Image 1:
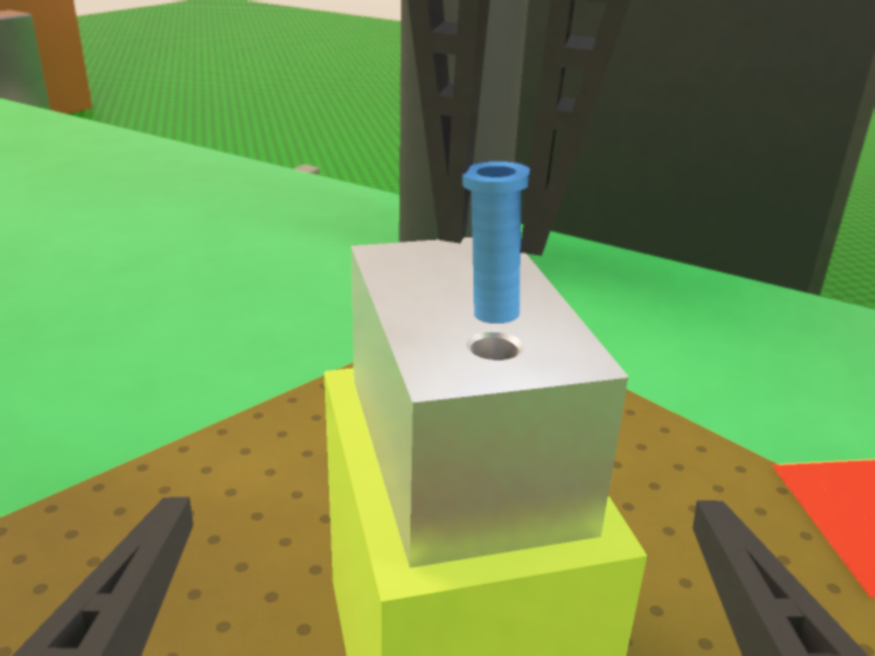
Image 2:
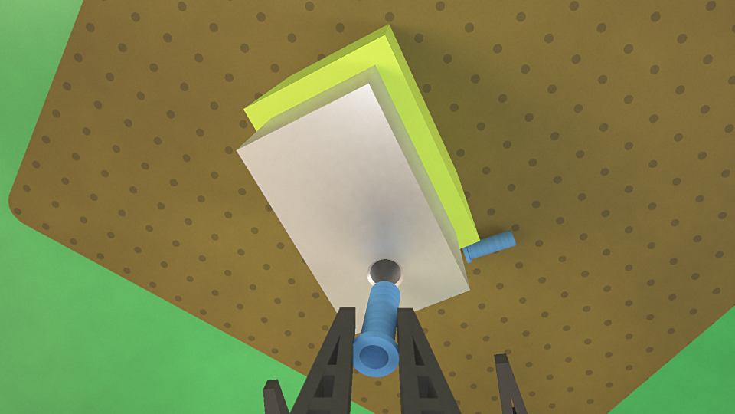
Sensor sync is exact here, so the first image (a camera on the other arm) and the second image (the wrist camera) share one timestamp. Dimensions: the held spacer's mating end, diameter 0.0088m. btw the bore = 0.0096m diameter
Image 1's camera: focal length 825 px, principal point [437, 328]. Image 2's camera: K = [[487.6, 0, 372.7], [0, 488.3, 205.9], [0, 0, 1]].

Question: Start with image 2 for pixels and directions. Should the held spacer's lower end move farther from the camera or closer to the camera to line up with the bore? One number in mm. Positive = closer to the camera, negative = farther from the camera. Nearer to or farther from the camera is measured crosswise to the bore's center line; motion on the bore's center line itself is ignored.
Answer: 1.8
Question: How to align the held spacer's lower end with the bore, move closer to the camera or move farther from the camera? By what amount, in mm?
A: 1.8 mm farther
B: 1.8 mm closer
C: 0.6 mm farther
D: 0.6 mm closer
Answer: B
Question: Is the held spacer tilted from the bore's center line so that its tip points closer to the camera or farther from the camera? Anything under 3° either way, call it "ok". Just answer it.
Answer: ok
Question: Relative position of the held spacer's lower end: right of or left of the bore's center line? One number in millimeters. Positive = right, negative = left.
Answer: 0.2
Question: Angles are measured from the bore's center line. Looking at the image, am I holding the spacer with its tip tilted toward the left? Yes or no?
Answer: No
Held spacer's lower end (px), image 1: [496, 313]
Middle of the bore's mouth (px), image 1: [494, 345]
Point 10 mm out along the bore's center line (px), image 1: [498, 300]
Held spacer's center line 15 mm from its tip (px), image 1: [496, 239]
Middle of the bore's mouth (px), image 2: [385, 274]
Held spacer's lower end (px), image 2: [385, 294]
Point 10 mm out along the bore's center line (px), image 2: [384, 292]
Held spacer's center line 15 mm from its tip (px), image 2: [379, 325]
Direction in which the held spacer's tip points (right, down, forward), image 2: [0.12, -0.37, 0.92]
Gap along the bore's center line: 8.1 mm
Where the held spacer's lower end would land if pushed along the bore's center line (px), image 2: [385, 279]
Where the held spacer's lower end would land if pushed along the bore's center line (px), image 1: [493, 350]
